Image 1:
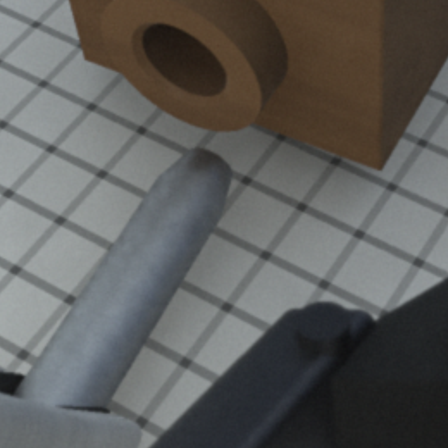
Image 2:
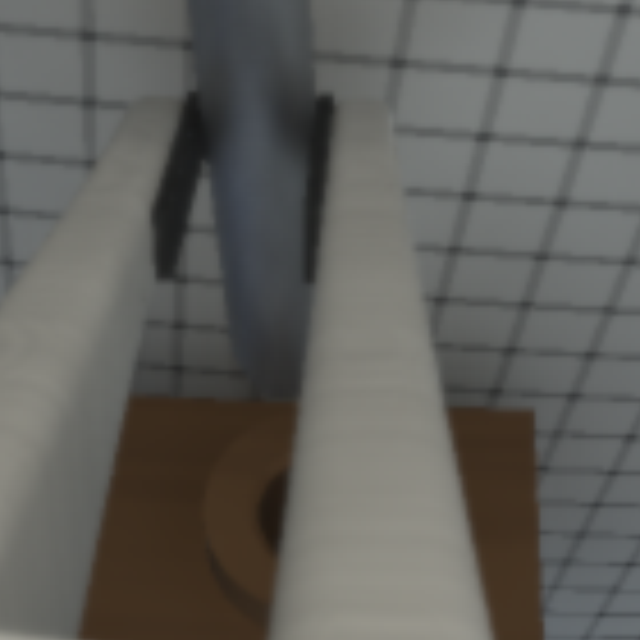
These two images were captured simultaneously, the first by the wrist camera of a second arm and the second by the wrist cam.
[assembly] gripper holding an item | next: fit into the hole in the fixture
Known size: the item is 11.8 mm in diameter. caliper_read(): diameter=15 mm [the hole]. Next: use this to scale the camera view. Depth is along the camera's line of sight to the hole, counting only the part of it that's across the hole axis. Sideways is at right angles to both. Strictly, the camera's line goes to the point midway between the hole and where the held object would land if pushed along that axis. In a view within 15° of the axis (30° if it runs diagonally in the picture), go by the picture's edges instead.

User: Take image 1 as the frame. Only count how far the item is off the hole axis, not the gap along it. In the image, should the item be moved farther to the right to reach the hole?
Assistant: No

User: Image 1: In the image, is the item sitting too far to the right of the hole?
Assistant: Yes

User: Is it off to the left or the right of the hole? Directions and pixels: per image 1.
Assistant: right

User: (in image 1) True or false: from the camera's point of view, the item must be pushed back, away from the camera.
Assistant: False

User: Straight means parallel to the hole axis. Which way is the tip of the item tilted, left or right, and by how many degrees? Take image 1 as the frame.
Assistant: Left, 3 degrees
